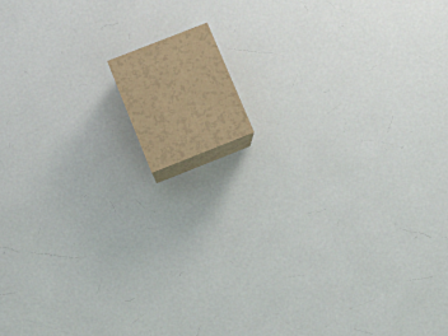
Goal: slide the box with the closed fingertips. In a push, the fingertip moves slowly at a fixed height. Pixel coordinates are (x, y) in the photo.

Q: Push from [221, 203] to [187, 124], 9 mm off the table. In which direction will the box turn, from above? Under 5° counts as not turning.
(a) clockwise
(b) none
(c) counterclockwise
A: b
